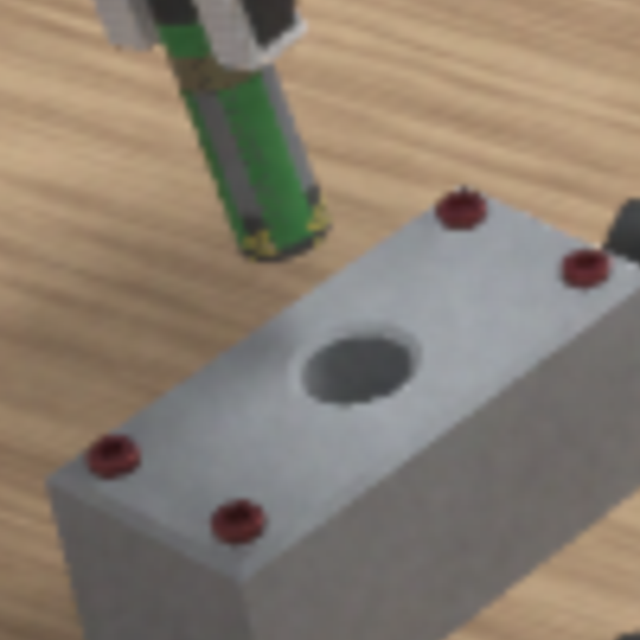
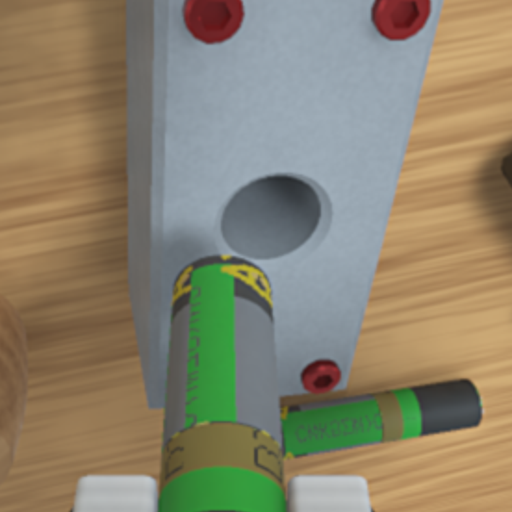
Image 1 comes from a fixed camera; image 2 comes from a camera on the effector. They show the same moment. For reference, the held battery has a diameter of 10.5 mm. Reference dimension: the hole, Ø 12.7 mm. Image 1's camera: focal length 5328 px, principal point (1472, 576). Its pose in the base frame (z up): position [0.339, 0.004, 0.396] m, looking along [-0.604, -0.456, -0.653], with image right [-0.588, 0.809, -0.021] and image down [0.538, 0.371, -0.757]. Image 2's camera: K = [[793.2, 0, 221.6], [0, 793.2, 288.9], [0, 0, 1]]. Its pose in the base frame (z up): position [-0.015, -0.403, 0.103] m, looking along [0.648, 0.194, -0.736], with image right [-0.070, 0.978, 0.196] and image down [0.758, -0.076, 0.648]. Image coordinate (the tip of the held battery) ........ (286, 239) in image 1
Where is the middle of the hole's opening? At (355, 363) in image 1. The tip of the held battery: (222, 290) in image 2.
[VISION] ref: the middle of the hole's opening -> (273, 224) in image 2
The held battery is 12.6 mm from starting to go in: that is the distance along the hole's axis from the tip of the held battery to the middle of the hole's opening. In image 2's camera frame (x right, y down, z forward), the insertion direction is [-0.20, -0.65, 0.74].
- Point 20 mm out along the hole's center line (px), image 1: (326, 219)
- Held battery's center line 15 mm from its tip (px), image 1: (244, 124)
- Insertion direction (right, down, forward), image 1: [0.02, 0.76, 0.65]
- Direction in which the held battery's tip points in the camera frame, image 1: [0.19, 0.81, 0.56]
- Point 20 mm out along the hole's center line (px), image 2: (320, 338)
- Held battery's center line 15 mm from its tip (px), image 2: (222, 397)
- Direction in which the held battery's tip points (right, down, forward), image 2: [0.00, -0.66, 0.75]
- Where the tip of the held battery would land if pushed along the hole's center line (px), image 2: (201, 221)
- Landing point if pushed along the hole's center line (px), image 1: (305, 329)

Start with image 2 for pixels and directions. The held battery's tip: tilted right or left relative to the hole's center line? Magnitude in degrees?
Right, 10.8 degrees

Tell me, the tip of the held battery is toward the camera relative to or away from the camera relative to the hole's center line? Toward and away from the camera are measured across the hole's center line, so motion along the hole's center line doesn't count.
Toward

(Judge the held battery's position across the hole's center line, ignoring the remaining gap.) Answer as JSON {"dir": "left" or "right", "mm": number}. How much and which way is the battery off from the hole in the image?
{"dir": "left", "mm": 8.1}

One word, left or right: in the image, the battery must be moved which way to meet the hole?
right
